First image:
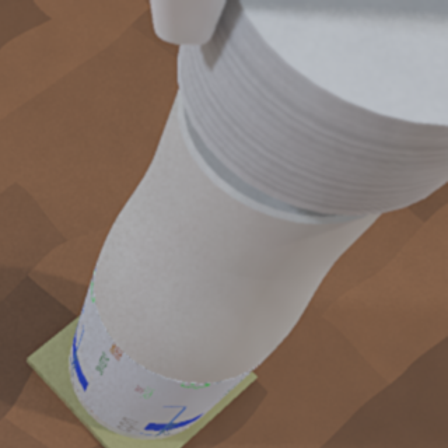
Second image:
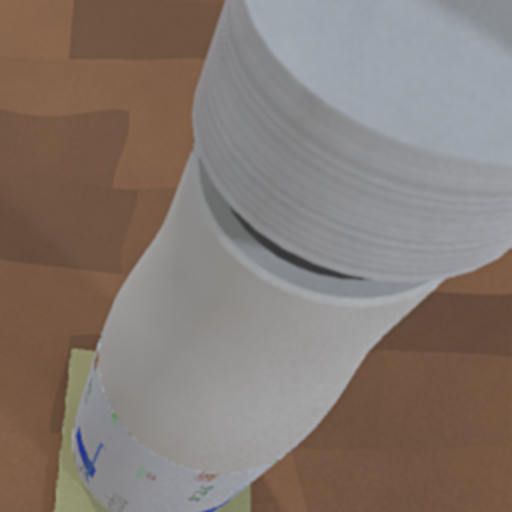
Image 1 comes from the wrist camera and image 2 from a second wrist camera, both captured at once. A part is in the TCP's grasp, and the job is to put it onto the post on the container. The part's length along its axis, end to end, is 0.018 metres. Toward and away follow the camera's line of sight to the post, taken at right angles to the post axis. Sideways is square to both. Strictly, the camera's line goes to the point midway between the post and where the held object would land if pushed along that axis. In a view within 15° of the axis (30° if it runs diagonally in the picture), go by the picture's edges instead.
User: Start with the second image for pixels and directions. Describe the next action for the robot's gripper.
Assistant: Tilt the part's upper end 3 degrees toward the camera, pivoting on its bottom. Move the part 1 mm toward the camera. Then slide it straight on.

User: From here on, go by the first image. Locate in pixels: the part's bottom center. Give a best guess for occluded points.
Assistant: [323, 84]

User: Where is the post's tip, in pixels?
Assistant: [301, 115]

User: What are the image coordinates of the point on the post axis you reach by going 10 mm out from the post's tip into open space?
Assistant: [334, 62]

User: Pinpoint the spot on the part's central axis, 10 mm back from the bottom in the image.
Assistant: [365, 27]

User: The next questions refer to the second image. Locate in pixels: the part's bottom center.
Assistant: [365, 135]

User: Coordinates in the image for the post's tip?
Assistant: [336, 175]

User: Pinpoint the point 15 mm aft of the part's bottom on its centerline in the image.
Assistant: [435, 23]

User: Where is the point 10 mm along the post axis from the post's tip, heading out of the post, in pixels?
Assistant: [374, 118]

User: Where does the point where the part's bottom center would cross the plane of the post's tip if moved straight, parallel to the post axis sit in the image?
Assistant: [340, 172]

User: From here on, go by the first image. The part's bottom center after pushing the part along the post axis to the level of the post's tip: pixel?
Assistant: [302, 119]
